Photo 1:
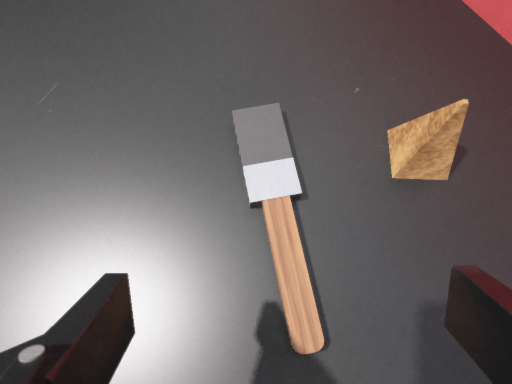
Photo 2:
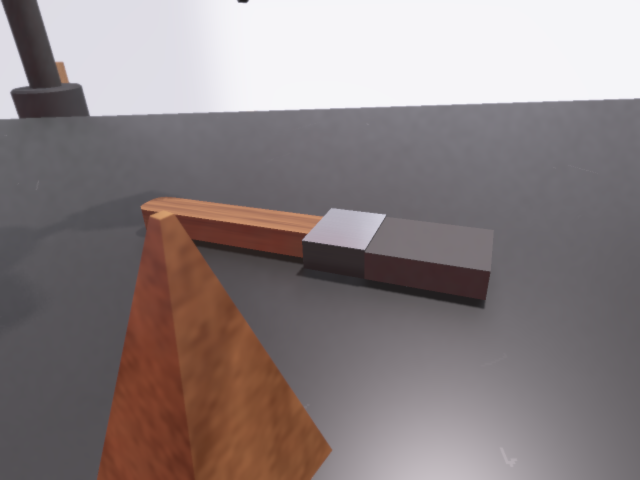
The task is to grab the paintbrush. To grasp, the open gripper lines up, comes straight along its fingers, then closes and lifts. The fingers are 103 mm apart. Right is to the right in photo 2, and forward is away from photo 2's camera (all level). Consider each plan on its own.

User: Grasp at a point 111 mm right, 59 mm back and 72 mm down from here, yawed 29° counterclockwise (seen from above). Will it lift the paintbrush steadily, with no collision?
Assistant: No

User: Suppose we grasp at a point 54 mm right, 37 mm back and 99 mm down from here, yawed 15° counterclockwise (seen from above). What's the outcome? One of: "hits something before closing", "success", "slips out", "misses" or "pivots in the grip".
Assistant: success

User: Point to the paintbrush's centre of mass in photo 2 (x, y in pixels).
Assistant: [318, 236]

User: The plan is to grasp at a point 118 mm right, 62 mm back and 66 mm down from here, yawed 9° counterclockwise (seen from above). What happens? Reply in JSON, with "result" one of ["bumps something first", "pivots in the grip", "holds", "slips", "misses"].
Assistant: {"result": "misses"}

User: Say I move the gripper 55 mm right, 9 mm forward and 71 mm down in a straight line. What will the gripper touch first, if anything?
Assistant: Nothing

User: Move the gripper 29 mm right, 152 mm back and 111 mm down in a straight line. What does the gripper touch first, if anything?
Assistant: The table

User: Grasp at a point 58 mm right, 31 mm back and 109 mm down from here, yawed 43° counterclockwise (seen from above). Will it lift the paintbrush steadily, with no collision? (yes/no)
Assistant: no

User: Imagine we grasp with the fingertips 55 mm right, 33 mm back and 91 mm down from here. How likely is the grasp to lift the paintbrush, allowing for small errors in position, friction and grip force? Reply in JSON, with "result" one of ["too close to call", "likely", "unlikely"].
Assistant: {"result": "too close to call"}

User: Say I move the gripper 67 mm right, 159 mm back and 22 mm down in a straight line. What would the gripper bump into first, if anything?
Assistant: Nothing
